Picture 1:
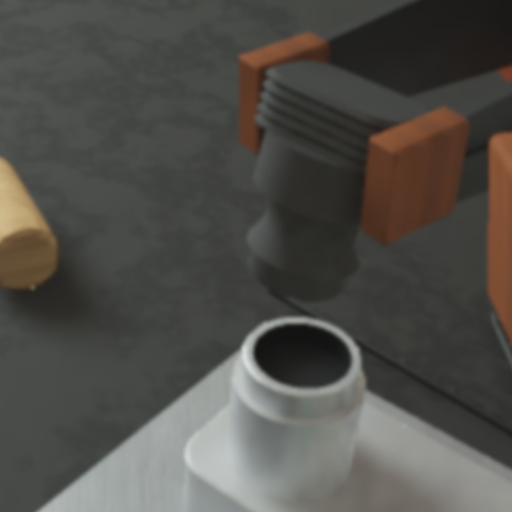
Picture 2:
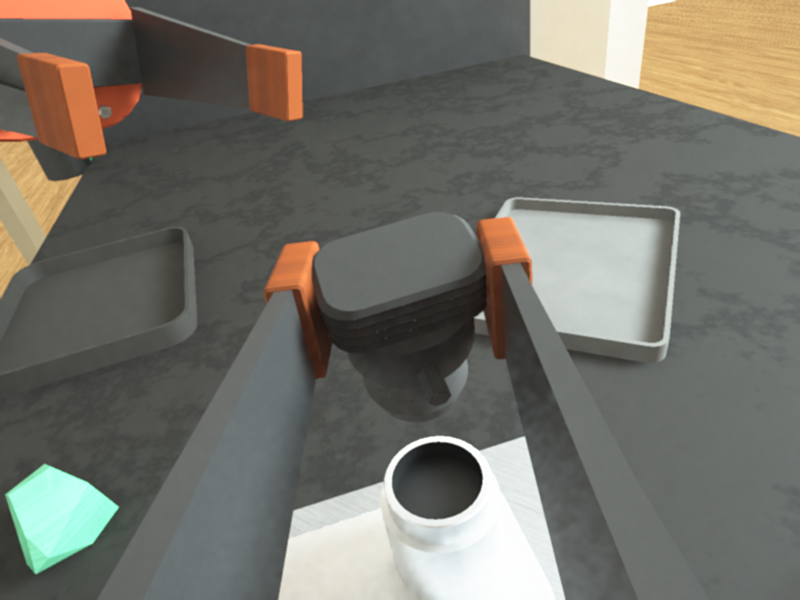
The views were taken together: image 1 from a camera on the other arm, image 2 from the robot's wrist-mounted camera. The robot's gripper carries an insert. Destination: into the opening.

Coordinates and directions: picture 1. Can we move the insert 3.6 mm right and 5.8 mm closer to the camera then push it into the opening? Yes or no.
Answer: No. That move goes the wrong way. Swing the insert's back end 9° left and 9° closer to the camera, pivoting on its lower end. Shift the insert 3.6 mm right and 5.8 mm farther from the camera. Then slide it straight in.
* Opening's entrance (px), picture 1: (302, 354)
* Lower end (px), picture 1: (295, 276)
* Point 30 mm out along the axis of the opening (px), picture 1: (316, 247)
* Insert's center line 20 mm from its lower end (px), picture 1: (321, 190)
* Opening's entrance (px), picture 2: (436, 477)
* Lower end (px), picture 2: (417, 384)
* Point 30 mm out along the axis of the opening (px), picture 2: (424, 392)
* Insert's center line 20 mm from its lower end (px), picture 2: (408, 331)
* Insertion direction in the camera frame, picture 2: [0.13, 0.81, 0.57]
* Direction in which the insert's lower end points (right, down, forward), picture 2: [0.12, 0.67, 0.74]
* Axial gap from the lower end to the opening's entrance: 26.0 mm
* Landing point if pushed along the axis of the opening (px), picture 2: (428, 456)
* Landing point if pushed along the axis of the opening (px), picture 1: (284, 369)
